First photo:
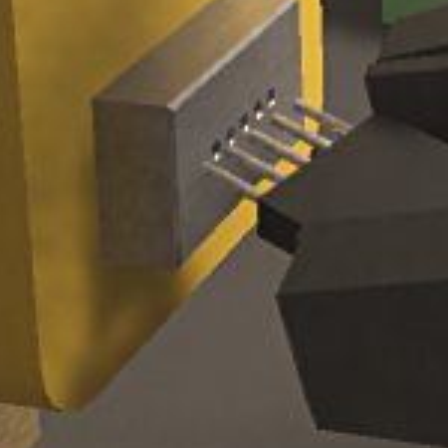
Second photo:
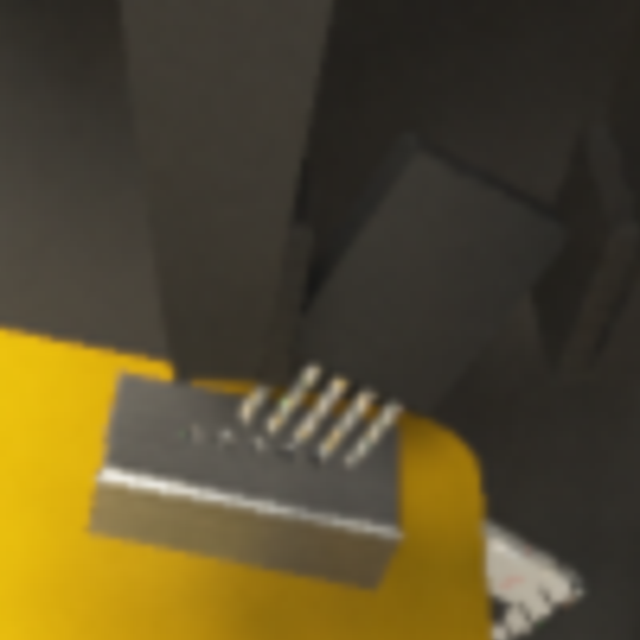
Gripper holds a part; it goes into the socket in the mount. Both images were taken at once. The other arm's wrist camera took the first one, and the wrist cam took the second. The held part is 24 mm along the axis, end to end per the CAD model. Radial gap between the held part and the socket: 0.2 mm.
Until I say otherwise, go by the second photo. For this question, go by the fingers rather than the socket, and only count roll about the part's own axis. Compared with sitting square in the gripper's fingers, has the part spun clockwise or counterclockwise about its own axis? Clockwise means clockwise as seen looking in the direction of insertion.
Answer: counterclockwise

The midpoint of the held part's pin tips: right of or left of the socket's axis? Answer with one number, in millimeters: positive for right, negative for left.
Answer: 2.9

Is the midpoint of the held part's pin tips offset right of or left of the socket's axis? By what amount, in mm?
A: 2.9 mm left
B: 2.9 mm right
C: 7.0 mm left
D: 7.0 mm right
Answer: B

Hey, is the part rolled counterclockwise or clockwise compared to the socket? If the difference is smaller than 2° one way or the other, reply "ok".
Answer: counterclockwise

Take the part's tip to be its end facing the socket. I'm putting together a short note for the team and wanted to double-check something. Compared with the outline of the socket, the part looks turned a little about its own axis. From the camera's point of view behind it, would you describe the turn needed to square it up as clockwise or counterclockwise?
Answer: Clockwise

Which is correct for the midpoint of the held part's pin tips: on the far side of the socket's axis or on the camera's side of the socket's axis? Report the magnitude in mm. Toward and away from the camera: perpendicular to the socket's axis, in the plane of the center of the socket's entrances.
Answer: 0.0 mm

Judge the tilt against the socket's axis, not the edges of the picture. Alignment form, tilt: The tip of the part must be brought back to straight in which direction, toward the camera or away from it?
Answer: The tip must be brought back 13.3° away from the camera.

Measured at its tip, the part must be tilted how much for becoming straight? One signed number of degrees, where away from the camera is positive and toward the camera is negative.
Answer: +13.3°

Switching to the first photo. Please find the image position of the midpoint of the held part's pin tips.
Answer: (251, 135)

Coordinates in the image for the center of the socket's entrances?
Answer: (244, 123)

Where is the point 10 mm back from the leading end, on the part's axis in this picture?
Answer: (348, 186)

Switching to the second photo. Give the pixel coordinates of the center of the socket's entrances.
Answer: (256, 447)

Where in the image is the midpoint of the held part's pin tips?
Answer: (298, 440)

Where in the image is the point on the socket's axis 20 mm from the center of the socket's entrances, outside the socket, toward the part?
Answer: (324, 234)

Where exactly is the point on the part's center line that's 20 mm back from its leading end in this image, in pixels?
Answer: (455, 229)

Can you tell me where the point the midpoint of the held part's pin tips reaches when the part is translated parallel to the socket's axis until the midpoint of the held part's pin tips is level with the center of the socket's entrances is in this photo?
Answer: (291, 459)

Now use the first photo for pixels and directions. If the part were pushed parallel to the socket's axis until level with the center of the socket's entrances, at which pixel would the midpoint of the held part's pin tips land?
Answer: (228, 132)
